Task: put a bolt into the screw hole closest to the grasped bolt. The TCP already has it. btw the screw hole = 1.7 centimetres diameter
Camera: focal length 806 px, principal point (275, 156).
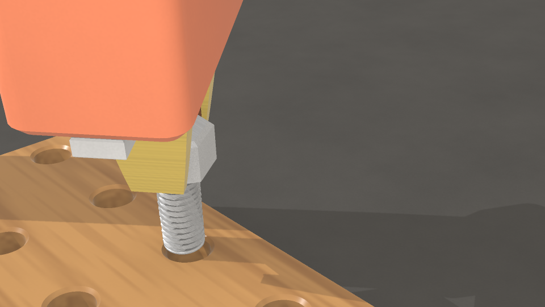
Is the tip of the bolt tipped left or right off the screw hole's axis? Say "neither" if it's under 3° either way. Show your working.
Tip at (184, 241)
20 mm back along its center line: (179, 198)
If it were straight, that would be at (180, 194)
The difference has a component of 1.1 px left
At about 2.81 px/mm, that's 1.1 / 2.81 = 0.4 mm
Its rear end leans asin(0.4 / 20) = 1° that way, so its tip points right
Final answer: neither
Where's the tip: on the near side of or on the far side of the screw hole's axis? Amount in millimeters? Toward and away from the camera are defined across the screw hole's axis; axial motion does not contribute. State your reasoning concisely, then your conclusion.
Tip at (184, 241), screw hole at (188, 247)
Gap along the axis ≈ 2.5 mm
Pushed straight in, it lands at (184, 247)
Its miss has a component of 0.4 px to the far side
Scale that way ≈ 1.49 px/mm
Offset = 0.4 / 1.49 = 0.3 mm
Final answer: 0.3 mm to the far side
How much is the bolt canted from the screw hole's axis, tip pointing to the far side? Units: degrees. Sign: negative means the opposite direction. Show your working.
Tip at (184, 241)
20 mm back along its center line: (179, 198)
If it were straight, that would be at (180, 194)
The difference has a component of 3.4 px to the near side
At about 1.39 px/mm, that's 3.4 / 1.39 = 2.4 mm
Its rear end leans asin(2.4 / 20) = 7° that way, so its tip points to the far side
Final answer: +7
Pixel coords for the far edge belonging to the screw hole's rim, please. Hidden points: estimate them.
(187, 235)
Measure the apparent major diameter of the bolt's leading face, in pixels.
39
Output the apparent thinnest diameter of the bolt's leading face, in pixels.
25
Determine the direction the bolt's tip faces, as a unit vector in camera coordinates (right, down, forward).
[0.02, 0.82, 0.57]
